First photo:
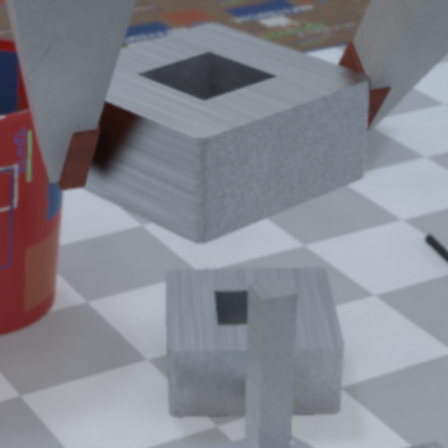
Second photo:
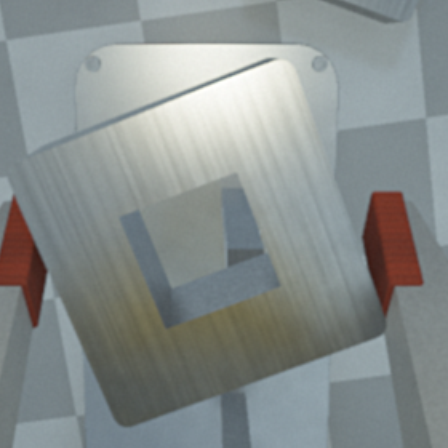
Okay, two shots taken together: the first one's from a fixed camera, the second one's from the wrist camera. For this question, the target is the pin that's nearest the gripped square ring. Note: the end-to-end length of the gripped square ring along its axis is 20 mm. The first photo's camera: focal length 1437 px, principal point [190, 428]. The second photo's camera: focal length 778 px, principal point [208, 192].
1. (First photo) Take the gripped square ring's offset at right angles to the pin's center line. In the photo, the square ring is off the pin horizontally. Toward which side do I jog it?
The right side

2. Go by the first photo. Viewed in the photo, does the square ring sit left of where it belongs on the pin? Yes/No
Yes

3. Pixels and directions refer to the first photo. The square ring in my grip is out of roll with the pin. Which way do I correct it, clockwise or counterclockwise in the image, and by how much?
Clockwise, by 21°.

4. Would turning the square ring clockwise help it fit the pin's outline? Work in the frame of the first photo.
Yes.

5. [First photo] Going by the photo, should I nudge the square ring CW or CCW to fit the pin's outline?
Nudge it 21° CW.

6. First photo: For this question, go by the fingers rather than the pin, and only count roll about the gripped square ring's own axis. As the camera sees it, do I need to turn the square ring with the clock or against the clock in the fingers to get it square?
with

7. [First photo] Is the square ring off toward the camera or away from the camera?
away from the camera

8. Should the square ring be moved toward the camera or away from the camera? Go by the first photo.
toward the camera

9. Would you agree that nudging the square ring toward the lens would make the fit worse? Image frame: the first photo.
No
